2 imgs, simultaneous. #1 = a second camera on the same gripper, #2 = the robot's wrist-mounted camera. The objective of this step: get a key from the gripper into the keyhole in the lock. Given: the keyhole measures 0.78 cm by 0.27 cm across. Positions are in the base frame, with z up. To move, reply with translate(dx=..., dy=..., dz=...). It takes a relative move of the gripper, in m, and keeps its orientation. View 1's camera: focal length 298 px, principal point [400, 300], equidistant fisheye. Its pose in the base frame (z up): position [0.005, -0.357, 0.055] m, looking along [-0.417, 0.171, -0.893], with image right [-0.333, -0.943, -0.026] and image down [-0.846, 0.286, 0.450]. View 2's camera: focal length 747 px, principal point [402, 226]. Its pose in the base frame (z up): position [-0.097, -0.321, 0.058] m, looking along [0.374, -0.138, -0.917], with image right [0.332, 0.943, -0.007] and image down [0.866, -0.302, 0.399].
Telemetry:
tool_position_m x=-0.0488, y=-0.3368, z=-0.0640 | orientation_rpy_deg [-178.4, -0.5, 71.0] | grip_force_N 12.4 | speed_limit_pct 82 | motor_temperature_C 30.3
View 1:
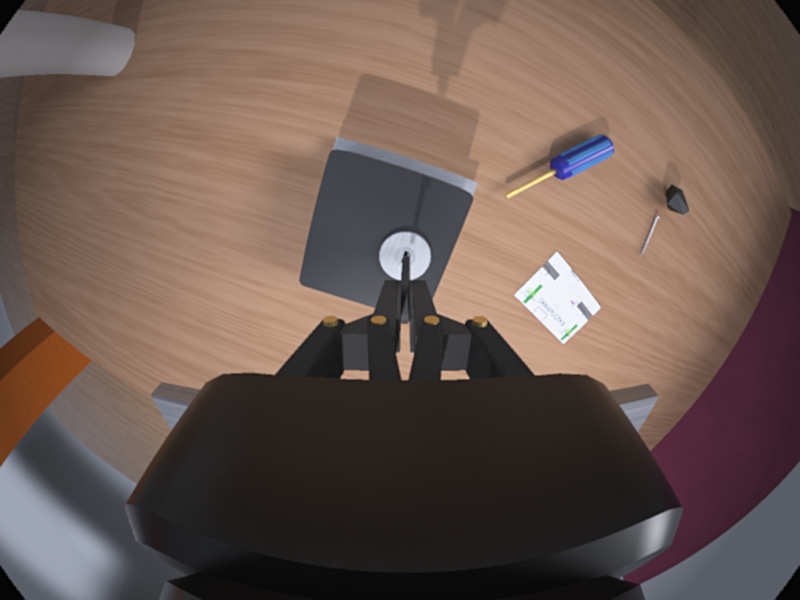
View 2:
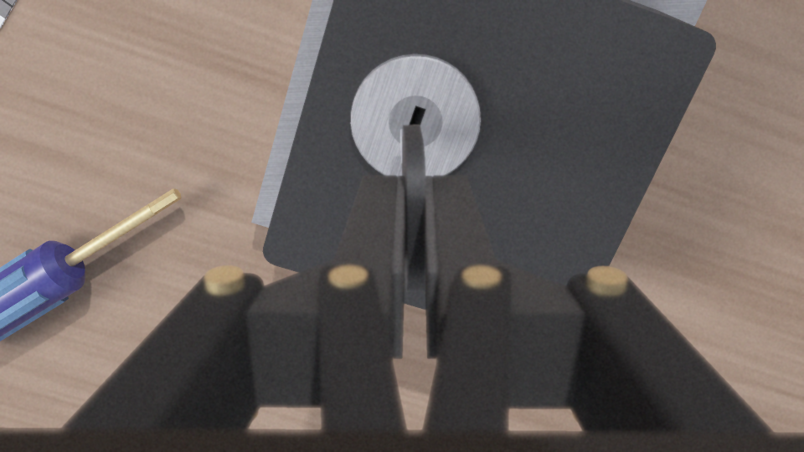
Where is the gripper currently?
x=-0.0488, y=-0.3368, z=-0.0640
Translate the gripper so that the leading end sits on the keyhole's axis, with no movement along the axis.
translate(dx=-0.0018, dy=0.0035, dz=0.0000)
